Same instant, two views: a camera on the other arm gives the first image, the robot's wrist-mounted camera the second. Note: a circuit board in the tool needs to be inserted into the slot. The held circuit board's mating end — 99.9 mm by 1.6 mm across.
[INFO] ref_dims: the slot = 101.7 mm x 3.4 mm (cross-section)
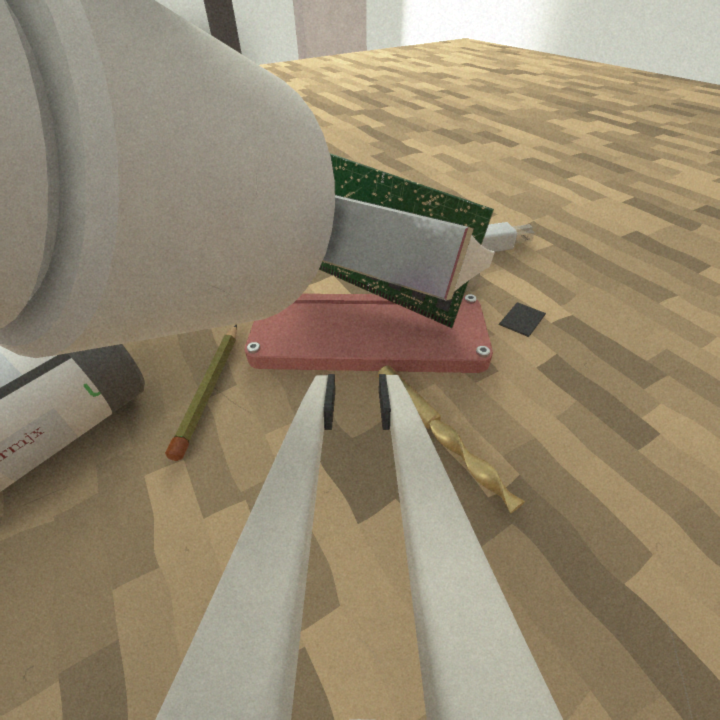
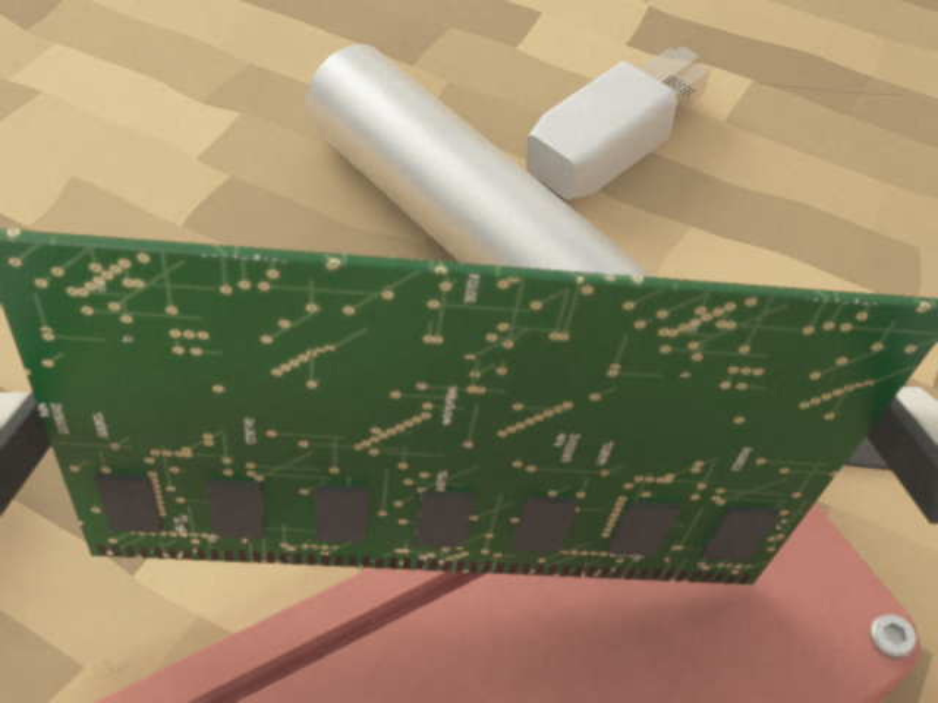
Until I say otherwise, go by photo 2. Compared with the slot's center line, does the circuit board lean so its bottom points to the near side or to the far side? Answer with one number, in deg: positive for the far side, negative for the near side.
-2
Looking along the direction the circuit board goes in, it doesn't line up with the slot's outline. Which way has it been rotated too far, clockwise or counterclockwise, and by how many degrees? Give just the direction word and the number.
clockwise 28
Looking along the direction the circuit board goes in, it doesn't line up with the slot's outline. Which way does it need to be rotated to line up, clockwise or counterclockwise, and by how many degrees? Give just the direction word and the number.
counterclockwise 28
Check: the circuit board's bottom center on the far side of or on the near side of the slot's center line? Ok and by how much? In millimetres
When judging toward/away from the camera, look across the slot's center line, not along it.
0.5 mm to the far side
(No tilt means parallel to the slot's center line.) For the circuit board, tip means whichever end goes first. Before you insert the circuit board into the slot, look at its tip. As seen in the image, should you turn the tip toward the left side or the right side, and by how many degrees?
The right side, 7 degrees
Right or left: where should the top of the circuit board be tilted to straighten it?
left
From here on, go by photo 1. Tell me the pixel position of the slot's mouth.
(371, 302)
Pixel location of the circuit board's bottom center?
(371, 292)
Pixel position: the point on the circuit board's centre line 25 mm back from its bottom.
(376, 253)
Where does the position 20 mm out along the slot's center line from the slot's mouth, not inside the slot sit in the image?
(371, 272)
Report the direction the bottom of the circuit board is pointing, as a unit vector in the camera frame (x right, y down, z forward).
[-0.09, 0.68, 0.73]
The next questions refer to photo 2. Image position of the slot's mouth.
(435, 588)
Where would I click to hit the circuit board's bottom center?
(432, 566)
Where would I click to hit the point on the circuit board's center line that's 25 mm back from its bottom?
(449, 481)
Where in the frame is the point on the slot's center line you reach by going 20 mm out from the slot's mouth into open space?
(432, 530)
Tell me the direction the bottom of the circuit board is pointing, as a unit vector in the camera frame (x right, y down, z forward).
[-0.12, 0.62, 0.78]
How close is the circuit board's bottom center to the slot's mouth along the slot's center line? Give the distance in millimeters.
6.8 mm
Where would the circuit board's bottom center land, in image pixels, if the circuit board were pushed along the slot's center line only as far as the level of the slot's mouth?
(433, 585)
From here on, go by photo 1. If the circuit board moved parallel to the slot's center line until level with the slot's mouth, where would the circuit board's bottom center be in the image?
(371, 301)
